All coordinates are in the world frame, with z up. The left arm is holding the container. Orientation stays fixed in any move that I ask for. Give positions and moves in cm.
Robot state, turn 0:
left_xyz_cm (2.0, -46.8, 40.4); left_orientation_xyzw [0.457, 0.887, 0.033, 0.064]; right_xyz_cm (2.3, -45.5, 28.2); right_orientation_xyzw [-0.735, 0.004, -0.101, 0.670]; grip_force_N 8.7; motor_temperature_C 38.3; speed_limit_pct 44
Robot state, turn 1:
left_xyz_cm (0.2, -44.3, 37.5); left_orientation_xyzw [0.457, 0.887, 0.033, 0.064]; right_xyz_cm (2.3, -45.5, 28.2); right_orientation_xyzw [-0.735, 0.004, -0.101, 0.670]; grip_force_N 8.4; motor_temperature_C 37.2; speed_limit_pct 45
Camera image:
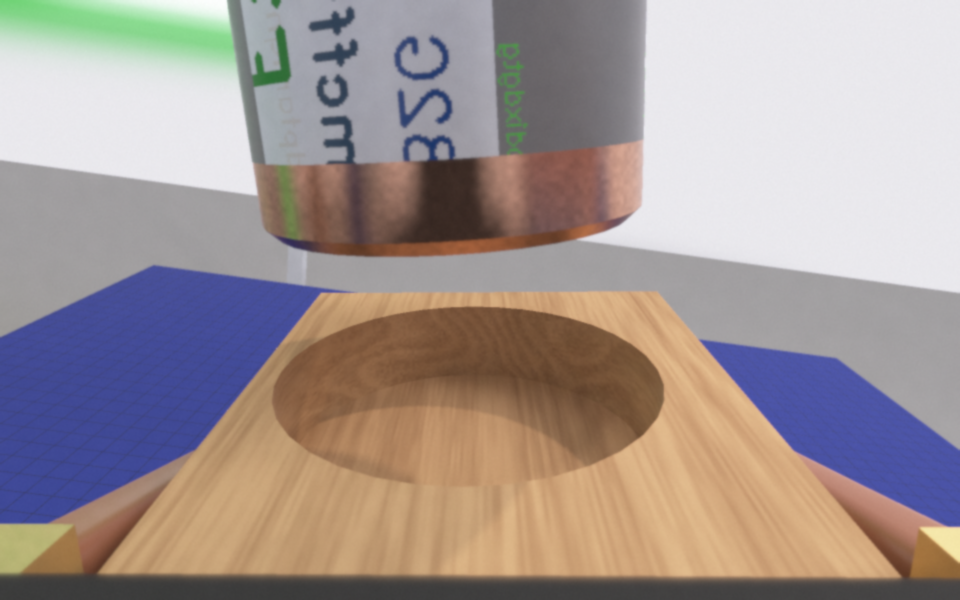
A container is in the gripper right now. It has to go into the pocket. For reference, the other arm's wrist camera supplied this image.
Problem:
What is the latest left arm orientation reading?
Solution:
[0.457, 0.887, 0.033, 0.064]
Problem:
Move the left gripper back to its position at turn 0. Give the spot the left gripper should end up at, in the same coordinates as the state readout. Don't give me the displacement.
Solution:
(2.0, -46.8, 40.4)
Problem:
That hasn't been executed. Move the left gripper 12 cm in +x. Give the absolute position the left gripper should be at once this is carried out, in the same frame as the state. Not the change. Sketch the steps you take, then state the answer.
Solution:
Now at (0.2, -44.3, 37.5)
Move by (12.0, 0.0, 0.0)
x: 0.2 + 12.0 = 12.2
y: -44.3 + 0.0 = -44.3
z: 37.5 + 0.0 = 37.5
Answer: (12.2, -44.3, 37.5)
